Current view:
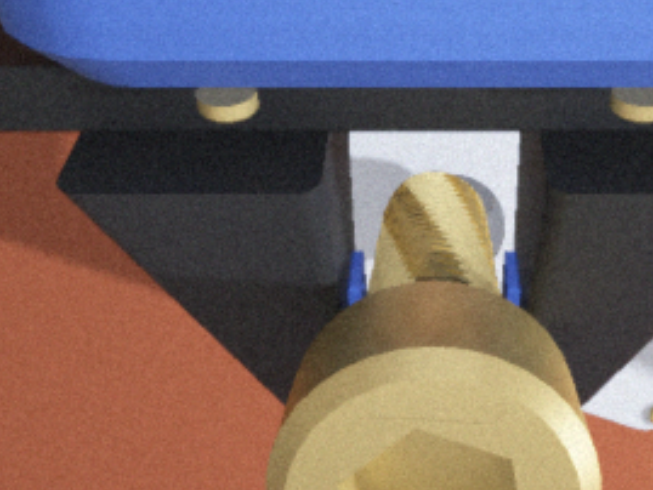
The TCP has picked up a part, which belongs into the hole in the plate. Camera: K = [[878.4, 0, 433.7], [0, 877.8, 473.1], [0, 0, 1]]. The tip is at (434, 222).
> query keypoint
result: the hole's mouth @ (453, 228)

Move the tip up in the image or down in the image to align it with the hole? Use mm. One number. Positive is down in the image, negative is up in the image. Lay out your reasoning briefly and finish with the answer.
Tip at (434, 222), hole at (453, 228)
Gap along the axis ≈ 6.5 mm
Pushed straight in, it lands at (434, 213)
Its miss has a component of 14.8 px up in the image
Scale that way ≈ 5.08 px/mm
Offset = 14.8 / 5.08 = 2.9 mm
Answer: 2.9
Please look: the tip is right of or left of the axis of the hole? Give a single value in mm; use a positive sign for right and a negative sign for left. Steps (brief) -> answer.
Tip at (434, 222), hole at (453, 228)
Gap along the axis ≈ 6.5 mm
Pushed straight in, it lands at (434, 213)
Its miss has a component of 18.5 px left
Scale that way ≈ 5.04 px/mm
Offset = 18.5 / 5.04 = 3.7 mm
Answer: -3.7
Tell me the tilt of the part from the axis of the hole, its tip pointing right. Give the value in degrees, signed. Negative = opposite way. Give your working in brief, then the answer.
Tip at (434, 222)
50 mm back along its center line: (434, 313)
If it were straight, that would be at (434, 313)
The difference has a component of 0.4 px left
At about 7.04 px/mm, that's 0.4 / 7.04 = 0.1 mm
Its rear end leans asin(0.1 / 50) = 0° that way
Answer: 0
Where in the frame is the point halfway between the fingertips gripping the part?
(434, 408)
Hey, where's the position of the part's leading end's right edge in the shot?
(481, 222)
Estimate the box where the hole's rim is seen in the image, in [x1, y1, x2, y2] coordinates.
[400, 174, 505, 279]
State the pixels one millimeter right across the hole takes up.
5.0
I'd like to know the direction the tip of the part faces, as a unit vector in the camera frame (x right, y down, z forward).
[0.00, -0.51, 0.86]
